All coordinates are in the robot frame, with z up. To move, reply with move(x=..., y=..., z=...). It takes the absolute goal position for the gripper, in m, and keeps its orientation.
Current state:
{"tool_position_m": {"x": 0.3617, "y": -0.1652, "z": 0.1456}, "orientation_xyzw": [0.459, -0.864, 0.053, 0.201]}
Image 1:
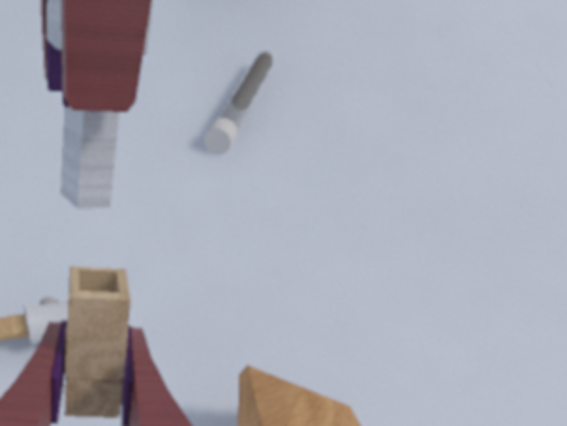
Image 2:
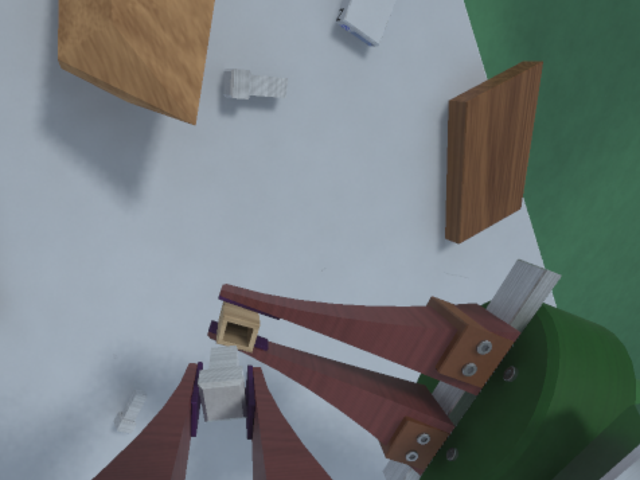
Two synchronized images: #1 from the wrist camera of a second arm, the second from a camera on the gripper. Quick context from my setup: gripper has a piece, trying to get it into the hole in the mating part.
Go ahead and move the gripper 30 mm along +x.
move(x=0.3917, y=-0.1652, z=0.1456)
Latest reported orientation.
[0.459, -0.864, 0.053, 0.201]
